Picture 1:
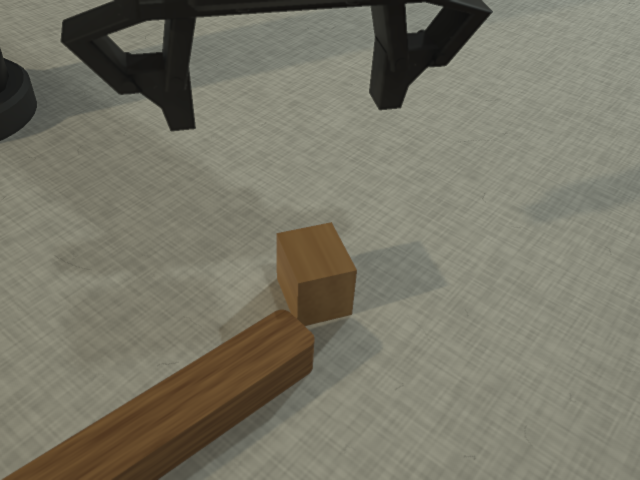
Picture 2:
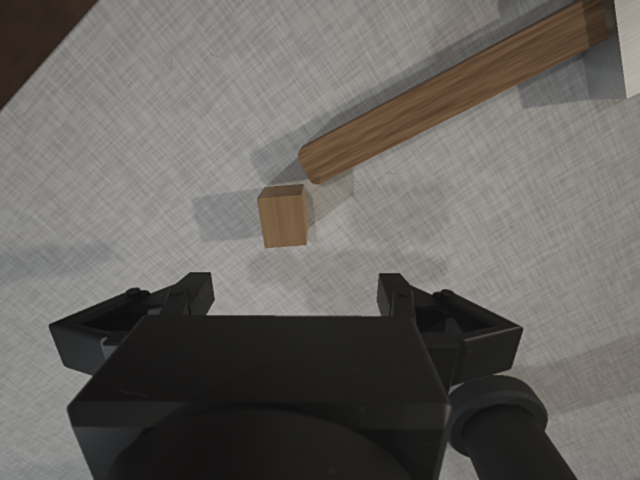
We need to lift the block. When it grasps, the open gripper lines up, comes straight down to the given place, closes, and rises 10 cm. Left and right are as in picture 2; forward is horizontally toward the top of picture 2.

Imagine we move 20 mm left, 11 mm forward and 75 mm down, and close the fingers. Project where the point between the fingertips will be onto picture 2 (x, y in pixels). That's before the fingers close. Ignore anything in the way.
(270, 208)

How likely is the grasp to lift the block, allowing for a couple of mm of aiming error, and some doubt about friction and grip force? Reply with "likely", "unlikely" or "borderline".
borderline
